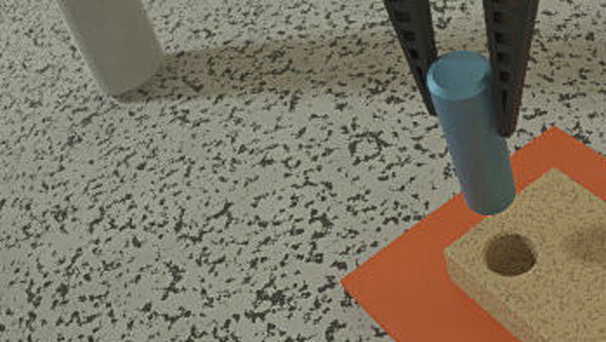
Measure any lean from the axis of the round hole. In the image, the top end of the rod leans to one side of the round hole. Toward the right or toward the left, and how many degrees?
Toward the left, 3.3°
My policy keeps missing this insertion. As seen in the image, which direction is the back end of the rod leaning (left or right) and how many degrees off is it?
Left, 3.3 degrees
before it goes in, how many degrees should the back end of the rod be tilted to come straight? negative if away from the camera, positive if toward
-10.4°
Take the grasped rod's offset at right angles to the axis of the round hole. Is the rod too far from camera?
Yes
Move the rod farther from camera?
No
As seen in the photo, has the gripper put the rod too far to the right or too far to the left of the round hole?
It has put it too far to the left.
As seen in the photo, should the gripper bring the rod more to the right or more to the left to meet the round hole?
It should bring it more to the right.
